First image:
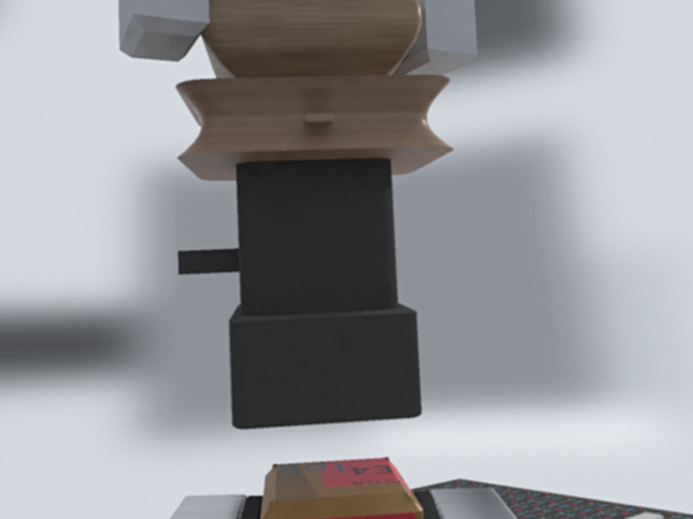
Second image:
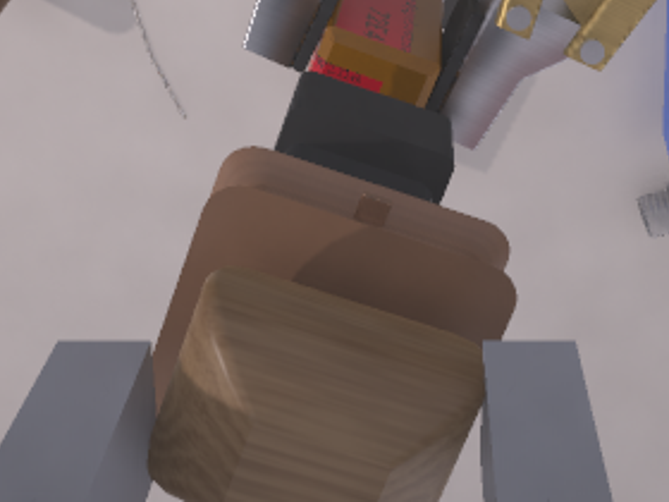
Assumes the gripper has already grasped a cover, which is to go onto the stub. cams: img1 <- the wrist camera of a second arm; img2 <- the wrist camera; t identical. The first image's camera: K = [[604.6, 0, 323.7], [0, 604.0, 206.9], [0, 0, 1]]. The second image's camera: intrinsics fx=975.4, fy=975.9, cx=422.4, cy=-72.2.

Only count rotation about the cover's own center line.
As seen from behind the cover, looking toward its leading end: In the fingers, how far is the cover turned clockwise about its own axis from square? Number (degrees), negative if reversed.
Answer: 20
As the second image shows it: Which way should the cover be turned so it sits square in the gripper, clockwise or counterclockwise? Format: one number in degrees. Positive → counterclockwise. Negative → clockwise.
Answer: 20
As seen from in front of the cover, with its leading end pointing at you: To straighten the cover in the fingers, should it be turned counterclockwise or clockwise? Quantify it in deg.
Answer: 20° clockwise
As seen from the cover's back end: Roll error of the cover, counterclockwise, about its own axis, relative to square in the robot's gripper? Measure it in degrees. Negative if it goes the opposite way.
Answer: -20
